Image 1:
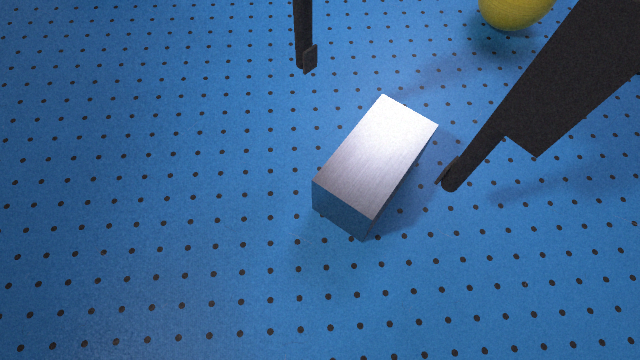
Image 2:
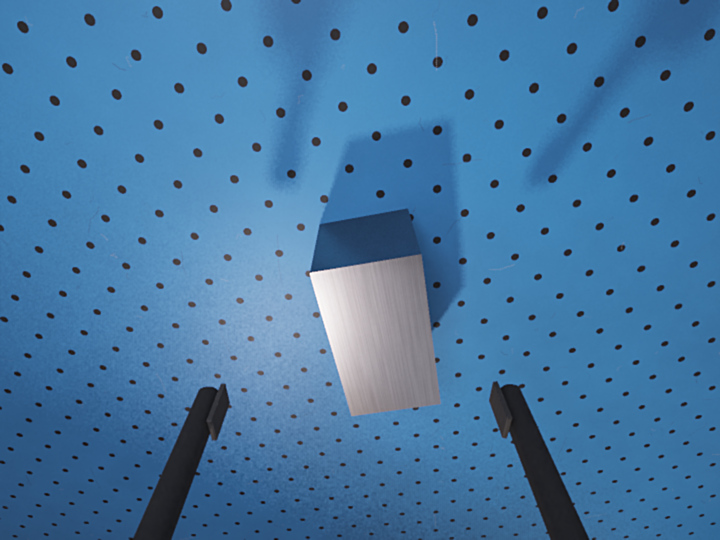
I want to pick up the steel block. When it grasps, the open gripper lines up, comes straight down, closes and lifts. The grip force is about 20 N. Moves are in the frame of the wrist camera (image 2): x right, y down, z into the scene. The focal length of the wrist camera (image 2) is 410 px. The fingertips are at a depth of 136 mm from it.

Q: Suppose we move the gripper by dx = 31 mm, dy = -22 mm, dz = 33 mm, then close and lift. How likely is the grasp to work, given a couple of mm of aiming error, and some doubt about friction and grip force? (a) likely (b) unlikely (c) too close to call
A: c
